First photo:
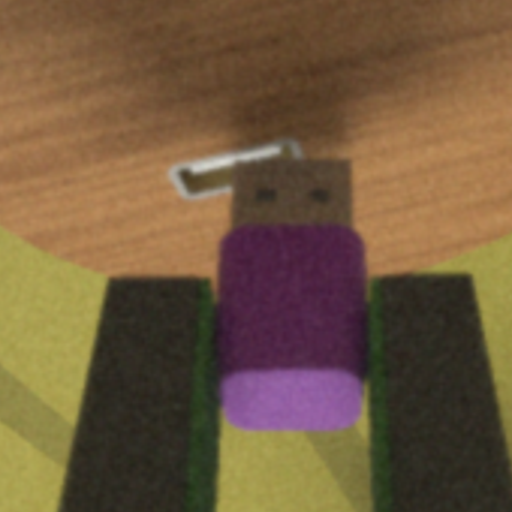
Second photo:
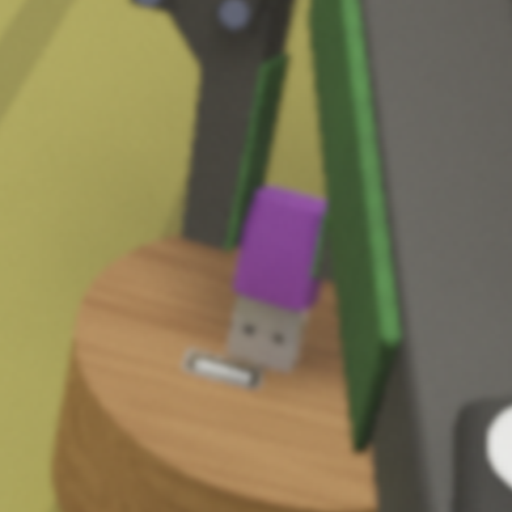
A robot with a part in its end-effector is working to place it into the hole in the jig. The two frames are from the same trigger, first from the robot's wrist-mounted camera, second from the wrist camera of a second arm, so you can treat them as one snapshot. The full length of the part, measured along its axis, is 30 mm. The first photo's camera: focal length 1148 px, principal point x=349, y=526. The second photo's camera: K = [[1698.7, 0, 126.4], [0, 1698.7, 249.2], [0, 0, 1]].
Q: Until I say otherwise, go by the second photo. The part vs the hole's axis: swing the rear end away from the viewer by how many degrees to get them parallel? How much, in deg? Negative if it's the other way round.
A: -16

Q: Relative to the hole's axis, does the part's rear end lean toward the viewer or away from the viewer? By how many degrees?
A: 16° away

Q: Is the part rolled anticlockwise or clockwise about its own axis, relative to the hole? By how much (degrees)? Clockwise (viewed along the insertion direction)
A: 12° clockwise

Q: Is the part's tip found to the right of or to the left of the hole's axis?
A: Right

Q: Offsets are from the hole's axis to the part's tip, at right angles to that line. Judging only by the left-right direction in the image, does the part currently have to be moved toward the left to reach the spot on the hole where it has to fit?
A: Yes

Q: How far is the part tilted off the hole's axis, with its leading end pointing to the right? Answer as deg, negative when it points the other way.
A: +3

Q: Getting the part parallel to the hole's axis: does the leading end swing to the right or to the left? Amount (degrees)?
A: 3° left

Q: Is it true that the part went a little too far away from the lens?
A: Yes

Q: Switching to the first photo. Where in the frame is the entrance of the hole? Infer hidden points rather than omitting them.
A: x=238, y=170

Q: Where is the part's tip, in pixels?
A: x=293, y=174

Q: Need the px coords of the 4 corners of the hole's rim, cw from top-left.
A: x=175, y=170, x=289, y=143, x=299, y=169, x=189, y=195

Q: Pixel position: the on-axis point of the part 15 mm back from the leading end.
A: x=292, y=281

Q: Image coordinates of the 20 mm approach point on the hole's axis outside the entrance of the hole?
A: x=259, y=341

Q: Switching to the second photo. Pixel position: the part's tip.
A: x=261, y=360

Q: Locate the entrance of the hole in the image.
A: x=223, y=369

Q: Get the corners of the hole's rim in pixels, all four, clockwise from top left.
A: x=192, y=352, x=260, y=371, x=255, y=387, x=186, y=368

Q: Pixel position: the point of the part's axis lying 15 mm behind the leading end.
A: x=278, y=280

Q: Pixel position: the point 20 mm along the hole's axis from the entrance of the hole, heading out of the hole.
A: x=246, y=279

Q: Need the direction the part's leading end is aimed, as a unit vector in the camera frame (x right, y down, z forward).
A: [-0.16, 0.93, 0.33]

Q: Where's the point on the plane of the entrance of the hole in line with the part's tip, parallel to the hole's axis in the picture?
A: x=258, y=373

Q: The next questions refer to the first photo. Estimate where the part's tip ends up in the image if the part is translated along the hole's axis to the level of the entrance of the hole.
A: x=289, y=149

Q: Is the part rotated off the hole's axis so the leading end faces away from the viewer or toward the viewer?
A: Away

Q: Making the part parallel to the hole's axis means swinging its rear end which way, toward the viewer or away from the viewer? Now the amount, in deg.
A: 15° away
